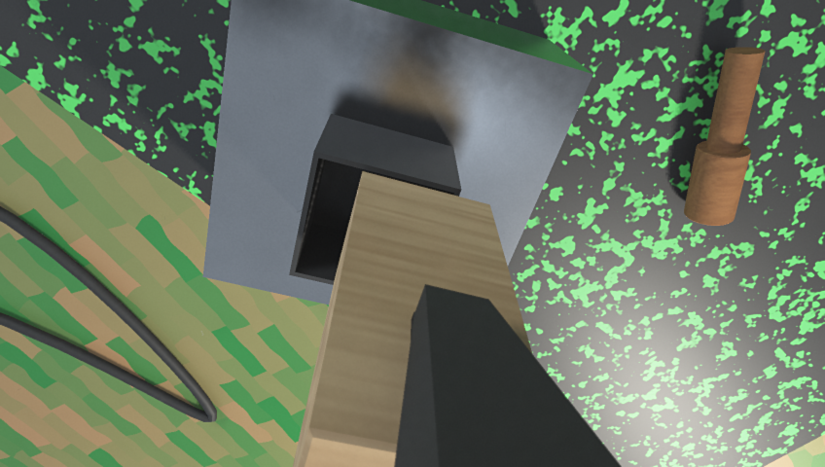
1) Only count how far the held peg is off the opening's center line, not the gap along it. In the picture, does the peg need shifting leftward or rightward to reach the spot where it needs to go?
It needs shifting leftward.
